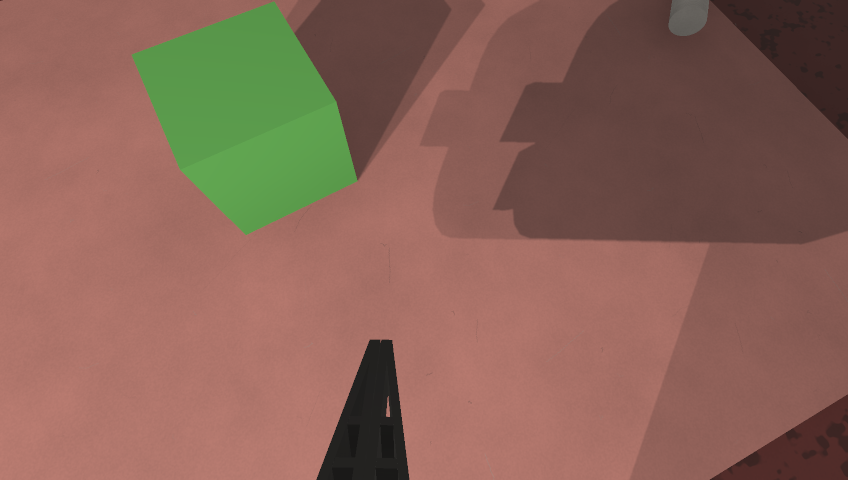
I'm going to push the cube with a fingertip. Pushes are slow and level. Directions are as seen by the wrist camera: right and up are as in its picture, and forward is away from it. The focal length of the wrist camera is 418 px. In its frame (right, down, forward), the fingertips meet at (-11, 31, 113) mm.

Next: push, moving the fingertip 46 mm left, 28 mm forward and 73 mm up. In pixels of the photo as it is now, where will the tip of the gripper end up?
(255, 116)

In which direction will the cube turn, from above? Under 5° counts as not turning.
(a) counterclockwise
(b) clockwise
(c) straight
c

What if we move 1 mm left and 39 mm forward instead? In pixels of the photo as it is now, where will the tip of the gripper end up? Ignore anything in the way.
(388, 326)

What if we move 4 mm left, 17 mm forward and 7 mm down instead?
(374, 363)
